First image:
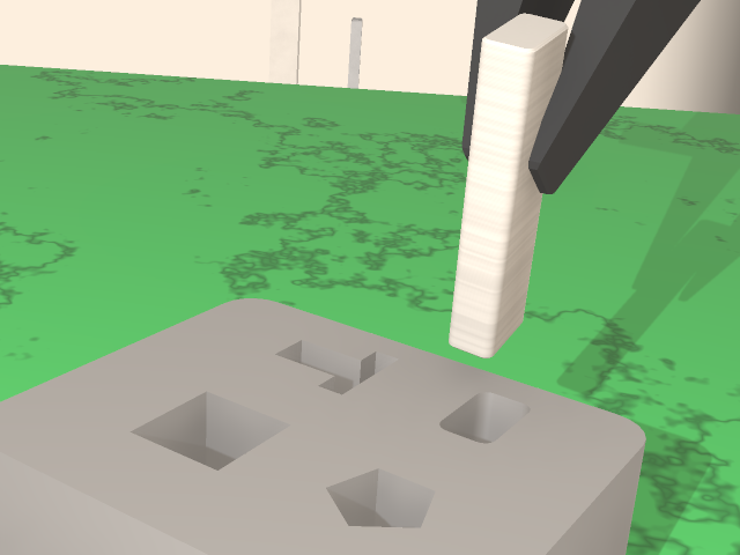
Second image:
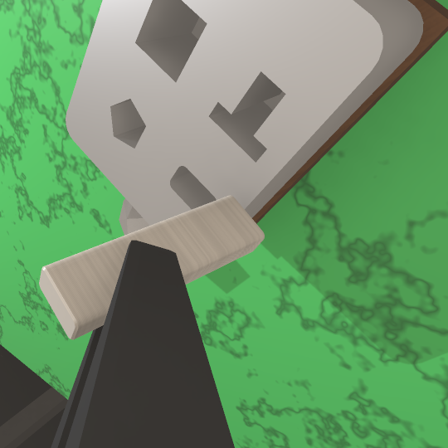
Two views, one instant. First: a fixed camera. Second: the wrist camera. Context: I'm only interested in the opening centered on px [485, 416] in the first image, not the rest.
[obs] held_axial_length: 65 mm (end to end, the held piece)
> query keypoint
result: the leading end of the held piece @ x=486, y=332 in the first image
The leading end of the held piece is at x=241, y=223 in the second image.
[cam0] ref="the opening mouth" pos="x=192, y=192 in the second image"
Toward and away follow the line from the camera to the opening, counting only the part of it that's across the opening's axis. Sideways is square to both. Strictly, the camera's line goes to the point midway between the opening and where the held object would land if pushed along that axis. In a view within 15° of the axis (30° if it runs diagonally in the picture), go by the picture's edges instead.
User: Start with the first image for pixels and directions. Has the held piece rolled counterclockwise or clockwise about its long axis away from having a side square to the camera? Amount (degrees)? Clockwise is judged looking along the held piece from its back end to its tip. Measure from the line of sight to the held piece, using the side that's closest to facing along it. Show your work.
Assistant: Across its tip, its midline runs from x=466, y=325 to x=505, y=340
Square to the camera, that would run from x=464, y=329 to x=507, y=335
So it's rolled about 21° clockwise
Answer: Clockwise, 21 deg

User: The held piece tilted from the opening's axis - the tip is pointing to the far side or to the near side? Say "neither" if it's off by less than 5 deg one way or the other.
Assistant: Far side

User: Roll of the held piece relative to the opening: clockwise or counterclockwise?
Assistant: Counterclockwise

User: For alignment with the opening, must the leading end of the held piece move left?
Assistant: No

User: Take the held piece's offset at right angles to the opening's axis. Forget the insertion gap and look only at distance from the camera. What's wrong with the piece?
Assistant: Too far from the camera.

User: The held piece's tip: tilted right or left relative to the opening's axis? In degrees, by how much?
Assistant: Left, 1 deg

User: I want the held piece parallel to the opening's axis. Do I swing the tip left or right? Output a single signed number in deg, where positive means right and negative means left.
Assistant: 1
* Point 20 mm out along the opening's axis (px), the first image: x=496, y=320
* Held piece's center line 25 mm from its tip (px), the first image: x=499, y=229
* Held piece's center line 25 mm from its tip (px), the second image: x=182, y=249
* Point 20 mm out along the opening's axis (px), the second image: x=156, y=212
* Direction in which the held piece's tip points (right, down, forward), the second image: [0.81, -0.33, 0.49]
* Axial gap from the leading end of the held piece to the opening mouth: 6.9 mm
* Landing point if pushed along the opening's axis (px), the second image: x=252, y=215
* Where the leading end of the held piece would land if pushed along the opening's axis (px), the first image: x=482, y=362
